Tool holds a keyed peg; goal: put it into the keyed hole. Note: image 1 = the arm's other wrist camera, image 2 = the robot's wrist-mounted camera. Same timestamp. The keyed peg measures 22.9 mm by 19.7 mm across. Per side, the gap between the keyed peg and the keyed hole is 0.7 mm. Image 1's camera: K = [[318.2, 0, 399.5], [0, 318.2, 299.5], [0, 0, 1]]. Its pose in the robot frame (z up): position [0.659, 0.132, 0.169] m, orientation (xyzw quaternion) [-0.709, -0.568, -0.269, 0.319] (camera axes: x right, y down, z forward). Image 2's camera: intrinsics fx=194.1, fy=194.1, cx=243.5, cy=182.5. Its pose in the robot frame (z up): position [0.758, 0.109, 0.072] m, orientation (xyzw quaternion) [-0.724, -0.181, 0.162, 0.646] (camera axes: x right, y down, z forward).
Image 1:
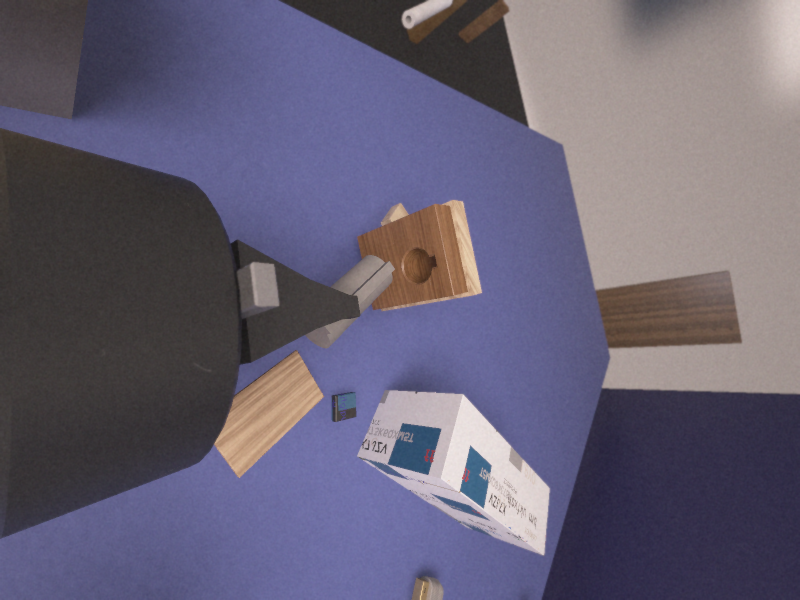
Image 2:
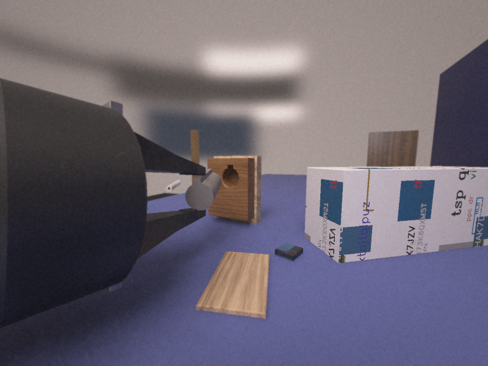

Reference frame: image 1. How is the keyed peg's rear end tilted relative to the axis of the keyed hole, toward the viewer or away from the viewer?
Away

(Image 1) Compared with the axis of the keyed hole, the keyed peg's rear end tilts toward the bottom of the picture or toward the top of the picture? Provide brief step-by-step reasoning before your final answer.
Tip at (377, 271)
30 mm back along its center line: (340, 305)
If it were straight, that would be at (332, 276)
The difference has a component of 30.4 px toward the bottom of the picture
At about 2.14 px/mm, that's 30.4 / 2.14 = 14.2 mm
Its rear end leans asin(14.2 / 30) = 28° that way, so its tip points toward the top of the picture
Answer: Down

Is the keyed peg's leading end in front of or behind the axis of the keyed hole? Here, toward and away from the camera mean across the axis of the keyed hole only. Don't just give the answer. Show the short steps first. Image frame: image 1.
Image 1: tip at (377, 271), keyed hole at (416, 266)
Image 2: tip at (211, 182), keyed hole at (230, 178)
Let g be the gap along the axis, d the offset away from image 1's camera, and s the offset downward in image 1
s ≈ 0.2 mm
In image 1 it looks 21.0 mm out along the axis: 0.6 g + 0.8 d = 21.0
In image 2 it looks 1.3 mm across the axis (down is positive): 0.96 d + 0.29 s = 1.3
Solving: g = 33.3 mm, d = 1.3 mm
Answer: Behind

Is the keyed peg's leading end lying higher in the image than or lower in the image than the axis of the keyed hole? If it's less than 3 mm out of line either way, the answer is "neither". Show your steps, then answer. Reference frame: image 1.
Tip at (377, 271), keyed hole at (416, 266)
Gap along the axis ≈ 33.2 mm
Pushed straight in, it lands at (414, 266)
Its miss has a component of 0.3 px toward the bottom of the picture
Scale that way ≈ 1.65 px/mm
Offset = 0.3 / 1.65 = 0.2 mm
Answer: neither
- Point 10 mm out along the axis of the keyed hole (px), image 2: (225, 178)
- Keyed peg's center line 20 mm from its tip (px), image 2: (207, 187)
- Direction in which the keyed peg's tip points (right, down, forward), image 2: [0.00, -0.21, 0.98]
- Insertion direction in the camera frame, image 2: [0.47, -0.10, 0.88]
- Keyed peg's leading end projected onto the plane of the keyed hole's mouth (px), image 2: (230, 179)
